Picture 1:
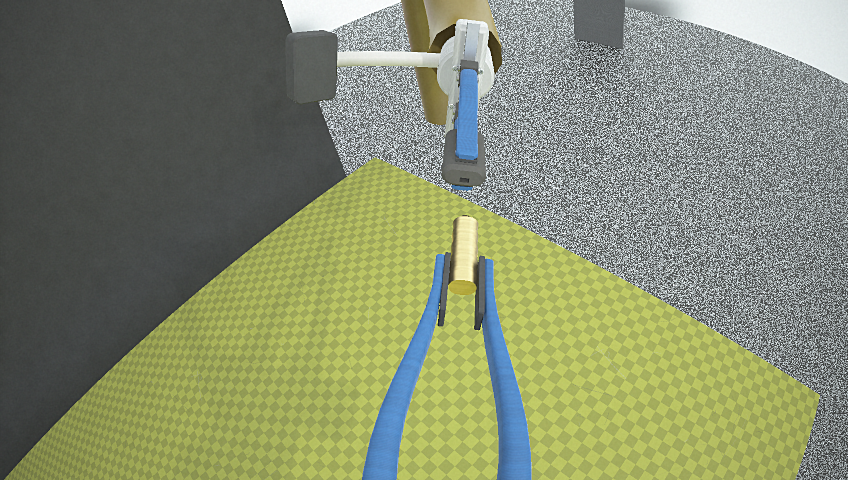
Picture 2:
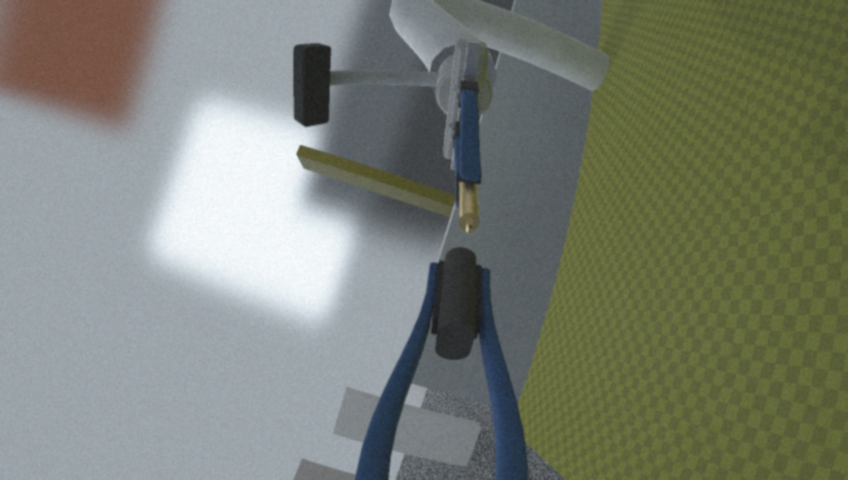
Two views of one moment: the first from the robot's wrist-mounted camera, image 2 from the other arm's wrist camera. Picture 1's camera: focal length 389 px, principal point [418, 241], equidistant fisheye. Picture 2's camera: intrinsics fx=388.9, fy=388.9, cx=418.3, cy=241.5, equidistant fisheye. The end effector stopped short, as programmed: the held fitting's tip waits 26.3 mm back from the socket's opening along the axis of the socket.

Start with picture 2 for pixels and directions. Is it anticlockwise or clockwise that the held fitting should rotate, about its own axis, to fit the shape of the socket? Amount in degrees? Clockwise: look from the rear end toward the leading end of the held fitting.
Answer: Clockwise, 1.4°
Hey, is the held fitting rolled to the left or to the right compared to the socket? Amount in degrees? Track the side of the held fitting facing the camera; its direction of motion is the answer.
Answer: Right, 1.4°
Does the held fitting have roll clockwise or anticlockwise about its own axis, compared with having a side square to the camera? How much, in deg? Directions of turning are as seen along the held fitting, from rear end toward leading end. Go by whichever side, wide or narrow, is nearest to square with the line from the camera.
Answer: Hard to tell from this view: probably between 13.0° clockwise and 17.0° anticlockwise. A closer look or another angle would help.
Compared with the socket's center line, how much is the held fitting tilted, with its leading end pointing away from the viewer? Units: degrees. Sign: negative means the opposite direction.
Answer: 1.1
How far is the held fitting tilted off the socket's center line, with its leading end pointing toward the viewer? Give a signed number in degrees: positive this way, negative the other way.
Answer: -1.1
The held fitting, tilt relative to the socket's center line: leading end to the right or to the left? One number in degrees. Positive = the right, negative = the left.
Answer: 1.9
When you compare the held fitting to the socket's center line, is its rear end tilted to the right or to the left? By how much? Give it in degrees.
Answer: Left, 1.9°
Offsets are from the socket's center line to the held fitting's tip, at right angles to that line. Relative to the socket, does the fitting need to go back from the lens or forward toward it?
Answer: Forward toward the lens, 2 mm.
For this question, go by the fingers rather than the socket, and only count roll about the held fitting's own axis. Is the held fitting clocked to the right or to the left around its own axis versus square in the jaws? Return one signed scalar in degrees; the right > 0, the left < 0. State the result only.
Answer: 0.0
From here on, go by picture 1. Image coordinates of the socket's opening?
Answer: [464, 180]
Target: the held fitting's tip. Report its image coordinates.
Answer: [465, 216]
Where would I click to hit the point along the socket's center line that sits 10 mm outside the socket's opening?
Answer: [463, 191]
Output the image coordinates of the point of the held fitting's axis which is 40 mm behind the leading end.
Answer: [462, 276]
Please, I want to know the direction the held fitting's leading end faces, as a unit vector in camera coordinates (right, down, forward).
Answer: [0.12, -0.68, 0.73]
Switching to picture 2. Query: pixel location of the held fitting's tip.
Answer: [469, 230]
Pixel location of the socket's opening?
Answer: [462, 265]
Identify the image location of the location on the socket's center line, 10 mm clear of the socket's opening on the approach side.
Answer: [463, 250]
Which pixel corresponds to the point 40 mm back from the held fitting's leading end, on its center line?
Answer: [468, 184]
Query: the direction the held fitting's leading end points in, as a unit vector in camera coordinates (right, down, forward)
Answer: [-0.08, 0.68, -0.73]
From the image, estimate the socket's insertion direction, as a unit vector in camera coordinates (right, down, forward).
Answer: [-0.11, 0.66, -0.74]
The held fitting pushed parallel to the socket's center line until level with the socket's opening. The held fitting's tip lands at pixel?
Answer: [468, 268]
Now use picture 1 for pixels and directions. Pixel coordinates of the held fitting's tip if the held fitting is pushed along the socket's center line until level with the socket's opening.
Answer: [466, 184]
